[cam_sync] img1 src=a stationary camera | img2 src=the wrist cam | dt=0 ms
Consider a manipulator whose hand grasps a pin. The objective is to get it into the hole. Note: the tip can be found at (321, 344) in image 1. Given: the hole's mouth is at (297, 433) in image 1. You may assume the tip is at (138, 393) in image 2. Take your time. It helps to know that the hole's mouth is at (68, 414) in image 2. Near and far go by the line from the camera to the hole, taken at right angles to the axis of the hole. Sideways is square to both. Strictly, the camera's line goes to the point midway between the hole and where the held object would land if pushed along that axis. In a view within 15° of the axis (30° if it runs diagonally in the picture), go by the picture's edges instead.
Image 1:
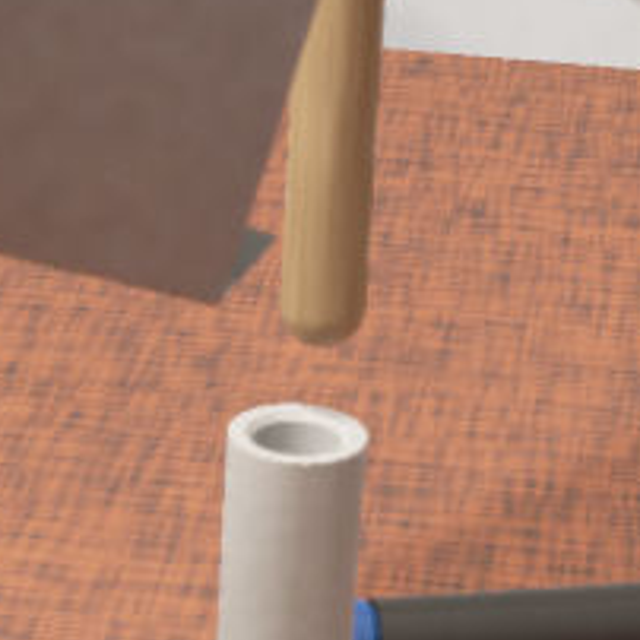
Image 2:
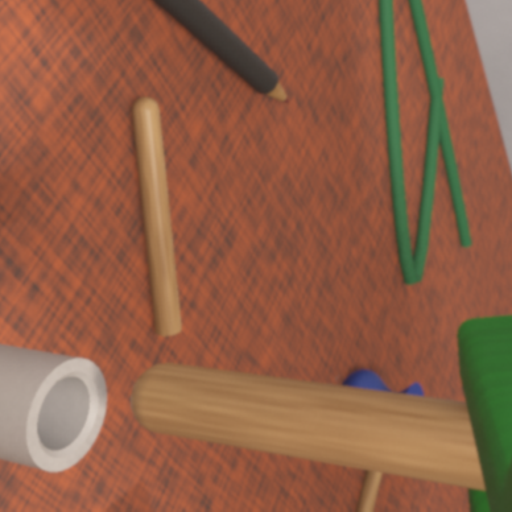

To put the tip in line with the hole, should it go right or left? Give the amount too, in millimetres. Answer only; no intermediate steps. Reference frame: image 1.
Left, 1.4 mm
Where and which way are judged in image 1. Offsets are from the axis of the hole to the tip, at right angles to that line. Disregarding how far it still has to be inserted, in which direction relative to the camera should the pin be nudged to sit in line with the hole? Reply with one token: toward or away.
toward
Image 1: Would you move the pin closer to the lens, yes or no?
Yes
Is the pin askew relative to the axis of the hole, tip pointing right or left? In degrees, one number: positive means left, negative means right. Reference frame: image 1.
-1
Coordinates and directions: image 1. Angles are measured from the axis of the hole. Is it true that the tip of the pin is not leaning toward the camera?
No
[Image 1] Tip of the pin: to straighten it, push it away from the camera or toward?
Away
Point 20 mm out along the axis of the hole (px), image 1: (313, 184)
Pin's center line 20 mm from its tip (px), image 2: (317, 421)
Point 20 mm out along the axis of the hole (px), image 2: (240, 451)
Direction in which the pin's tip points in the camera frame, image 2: [-0.91, 0.02, 0.41]
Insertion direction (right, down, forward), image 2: [-0.91, -0.01, 0.42]
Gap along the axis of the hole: 5.9 mm
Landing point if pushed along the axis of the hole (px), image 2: (93, 384)
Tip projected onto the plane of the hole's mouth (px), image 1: (316, 415)
